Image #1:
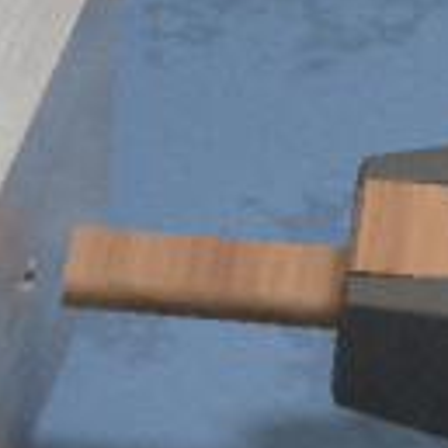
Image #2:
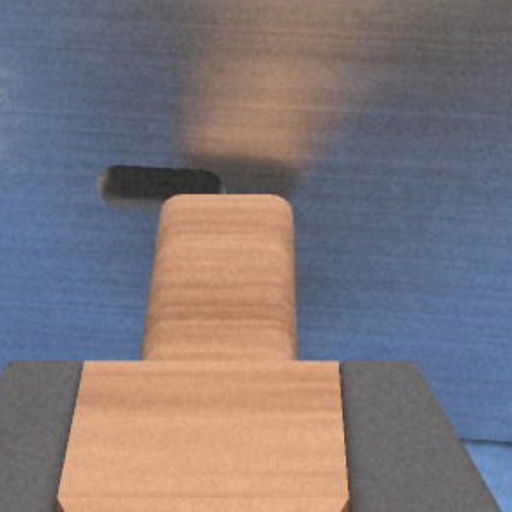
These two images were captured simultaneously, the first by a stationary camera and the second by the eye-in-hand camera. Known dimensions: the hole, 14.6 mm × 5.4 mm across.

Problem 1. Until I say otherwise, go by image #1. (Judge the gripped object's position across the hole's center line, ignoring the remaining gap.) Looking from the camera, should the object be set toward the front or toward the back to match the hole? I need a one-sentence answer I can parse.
It should be set toward the front.
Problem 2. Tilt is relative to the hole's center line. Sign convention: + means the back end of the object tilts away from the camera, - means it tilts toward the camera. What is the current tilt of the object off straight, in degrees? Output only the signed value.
+5.0
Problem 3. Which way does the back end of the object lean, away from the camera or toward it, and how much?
Away from the camera, 5.0 degrees.
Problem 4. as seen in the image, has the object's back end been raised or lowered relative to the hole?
it's been raised.
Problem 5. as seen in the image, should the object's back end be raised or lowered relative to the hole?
it should be lowered.
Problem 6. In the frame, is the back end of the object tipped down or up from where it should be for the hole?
up
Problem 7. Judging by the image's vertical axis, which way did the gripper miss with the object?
Up
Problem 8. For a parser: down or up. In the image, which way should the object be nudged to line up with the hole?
down
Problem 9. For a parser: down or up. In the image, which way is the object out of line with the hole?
up
